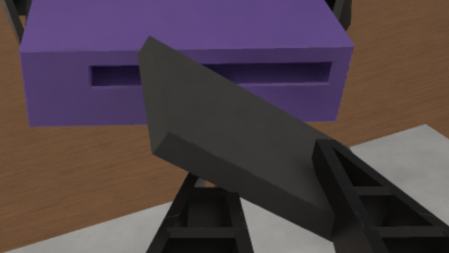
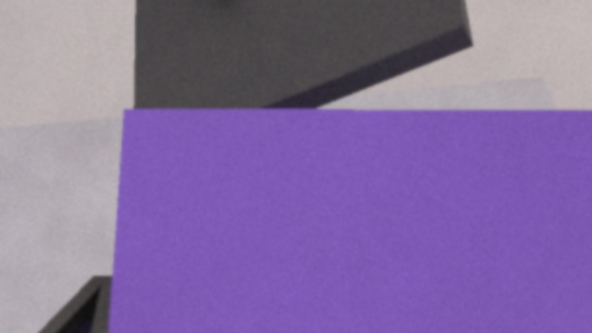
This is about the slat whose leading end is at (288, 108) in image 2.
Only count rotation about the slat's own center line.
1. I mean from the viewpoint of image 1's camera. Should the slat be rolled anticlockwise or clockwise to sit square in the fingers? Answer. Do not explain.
anticlockwise

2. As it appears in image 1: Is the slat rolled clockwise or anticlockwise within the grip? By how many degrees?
clockwise, 31°

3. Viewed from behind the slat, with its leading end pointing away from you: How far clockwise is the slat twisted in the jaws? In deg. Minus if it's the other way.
31

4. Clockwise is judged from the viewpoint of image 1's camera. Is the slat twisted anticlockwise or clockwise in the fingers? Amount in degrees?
clockwise, 31°
